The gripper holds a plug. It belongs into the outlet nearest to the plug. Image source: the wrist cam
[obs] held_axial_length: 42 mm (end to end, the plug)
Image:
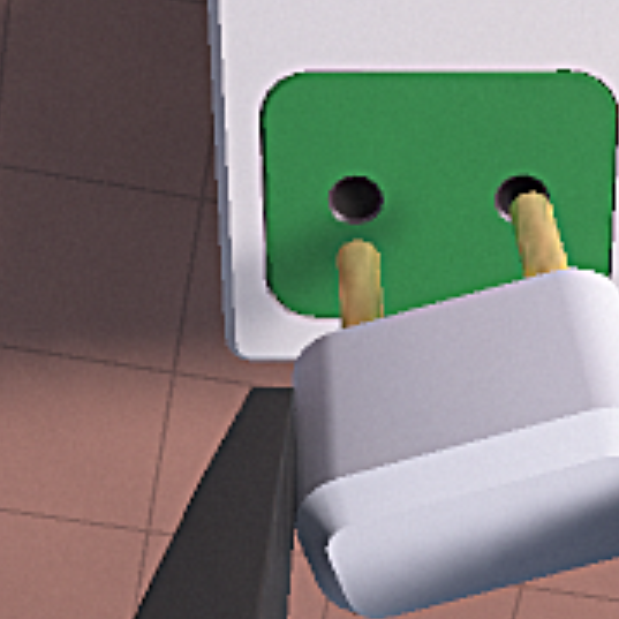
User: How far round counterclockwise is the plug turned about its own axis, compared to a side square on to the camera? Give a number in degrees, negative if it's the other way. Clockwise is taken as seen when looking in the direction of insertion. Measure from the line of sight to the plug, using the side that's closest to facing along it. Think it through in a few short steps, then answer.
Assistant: Across its tip, its midline runs from x=338, y=259 to x=548, y=201
Square to the camera, that would run from x=335, y=248 to x=550, y=212
So it's rolled about 7° counterclockwise
Final answer: 7
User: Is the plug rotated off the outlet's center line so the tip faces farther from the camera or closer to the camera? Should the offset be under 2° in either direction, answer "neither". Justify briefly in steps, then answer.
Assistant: If it were straight, the plug would be seen about 31° from end-on
It's seen about 37° from end-on
Its rear end leans 37 - 31 = 6° farther from the camera, so its tip points closer to the camera
Final answer: Closer
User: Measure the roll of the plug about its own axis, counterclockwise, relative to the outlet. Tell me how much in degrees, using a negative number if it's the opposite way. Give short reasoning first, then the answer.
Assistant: Across its tip, its midline runs from x=338, y=259 to x=548, y=201
Matched to the outlet, that would run from x=334, y=235 to x=551, y=225
So it's rolled about 16° counterclockwise
Final answer: 16
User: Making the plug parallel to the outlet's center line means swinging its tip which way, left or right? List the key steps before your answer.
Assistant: Tip at x=443, y=230
30 mm back along its center line: x=477, y=436
If it were straight, that would be at x=453, y=408
The difference has a component of 22.6 px right
At about 11.41 px/mm, that's 22.6 / 11.41 = 2.0 mm
Its rear end leans asin(2.0 / 30) = 4° that way, so its tip points left
Final answer: Right
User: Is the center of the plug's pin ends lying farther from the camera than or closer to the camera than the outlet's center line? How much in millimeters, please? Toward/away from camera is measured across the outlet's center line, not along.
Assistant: Closer, 2.9 mm
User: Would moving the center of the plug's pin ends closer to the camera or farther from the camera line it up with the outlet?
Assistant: Farther
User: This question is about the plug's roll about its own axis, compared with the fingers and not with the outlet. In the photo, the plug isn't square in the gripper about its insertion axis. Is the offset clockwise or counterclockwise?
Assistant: Counterclockwise
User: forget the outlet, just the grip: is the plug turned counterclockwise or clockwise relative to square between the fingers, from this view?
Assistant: counterclockwise
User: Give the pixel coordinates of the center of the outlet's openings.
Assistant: x=438, y=199
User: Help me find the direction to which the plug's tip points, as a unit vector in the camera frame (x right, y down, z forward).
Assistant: [-0.08, -0.44, 0.89]
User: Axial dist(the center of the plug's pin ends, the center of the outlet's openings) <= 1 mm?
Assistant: No
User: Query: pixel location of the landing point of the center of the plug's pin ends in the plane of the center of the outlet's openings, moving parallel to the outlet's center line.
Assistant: x=440, y=177
